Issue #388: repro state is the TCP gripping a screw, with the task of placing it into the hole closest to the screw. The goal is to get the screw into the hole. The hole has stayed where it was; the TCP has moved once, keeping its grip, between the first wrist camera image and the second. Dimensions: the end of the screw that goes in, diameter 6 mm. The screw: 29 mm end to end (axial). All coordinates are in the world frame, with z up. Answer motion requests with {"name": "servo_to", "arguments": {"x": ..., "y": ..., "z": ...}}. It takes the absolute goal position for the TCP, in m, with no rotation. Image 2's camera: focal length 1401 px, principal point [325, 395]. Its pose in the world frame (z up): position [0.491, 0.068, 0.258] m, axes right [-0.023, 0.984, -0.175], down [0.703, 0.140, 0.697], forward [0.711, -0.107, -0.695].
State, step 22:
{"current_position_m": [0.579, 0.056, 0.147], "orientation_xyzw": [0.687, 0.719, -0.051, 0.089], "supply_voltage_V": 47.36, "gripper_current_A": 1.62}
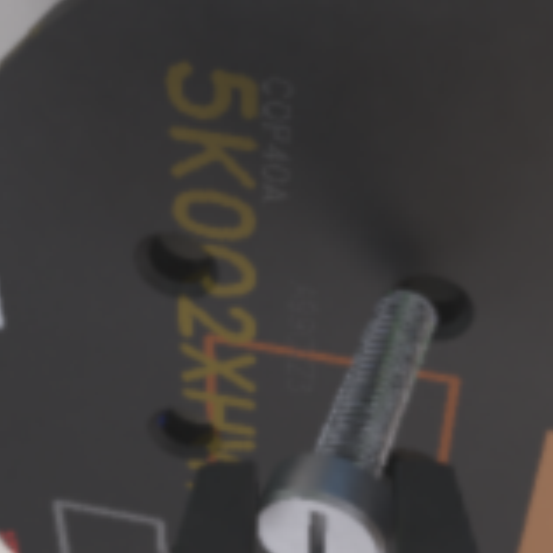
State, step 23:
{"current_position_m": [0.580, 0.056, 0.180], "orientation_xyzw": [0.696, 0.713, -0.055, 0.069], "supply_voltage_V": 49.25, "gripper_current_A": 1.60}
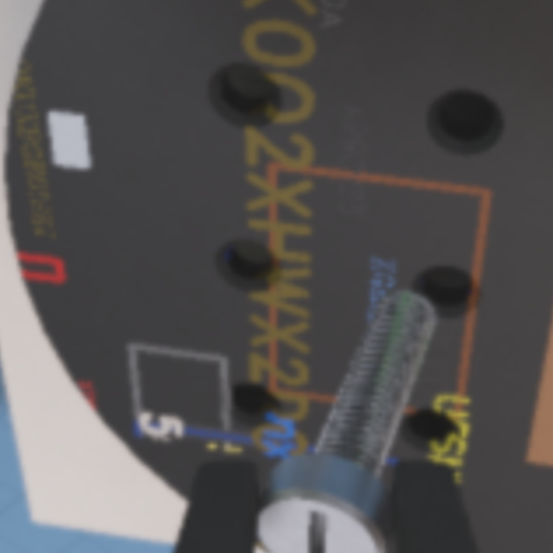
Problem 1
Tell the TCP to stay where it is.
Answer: {"name": "servo_to", "arguments": {"x": 0.580, "y": 0.056, "z": 0.180}}
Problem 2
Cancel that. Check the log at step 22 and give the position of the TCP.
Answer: [0.579, 0.056, 0.147]
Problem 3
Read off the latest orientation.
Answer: [0.696, 0.713, -0.055, 0.069]
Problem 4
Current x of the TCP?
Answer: 0.580 m
